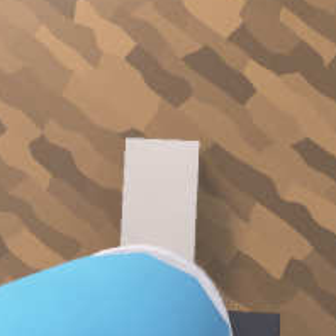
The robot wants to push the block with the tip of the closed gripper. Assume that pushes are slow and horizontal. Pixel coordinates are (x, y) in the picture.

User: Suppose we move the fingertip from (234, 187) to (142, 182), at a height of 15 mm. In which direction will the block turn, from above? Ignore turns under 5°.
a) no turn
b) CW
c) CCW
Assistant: c
